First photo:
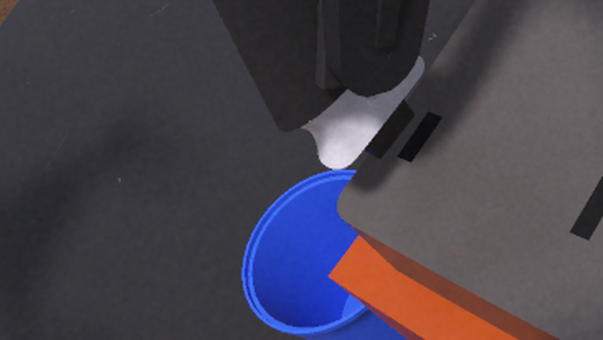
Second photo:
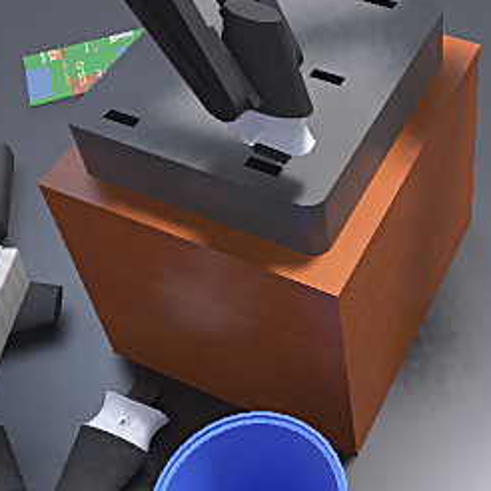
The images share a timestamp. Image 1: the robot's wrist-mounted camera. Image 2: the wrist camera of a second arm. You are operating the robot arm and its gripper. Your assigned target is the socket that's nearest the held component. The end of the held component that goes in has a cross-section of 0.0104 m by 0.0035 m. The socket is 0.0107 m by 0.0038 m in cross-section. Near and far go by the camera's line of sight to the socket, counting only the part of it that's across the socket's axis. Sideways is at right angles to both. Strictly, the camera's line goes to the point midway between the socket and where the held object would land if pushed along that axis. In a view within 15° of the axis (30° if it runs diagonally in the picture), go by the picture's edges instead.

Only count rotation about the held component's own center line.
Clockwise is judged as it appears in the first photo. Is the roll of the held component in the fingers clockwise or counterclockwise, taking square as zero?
counterclockwise
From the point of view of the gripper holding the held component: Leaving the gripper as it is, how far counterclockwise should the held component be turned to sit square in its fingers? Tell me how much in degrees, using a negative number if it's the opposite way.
-9
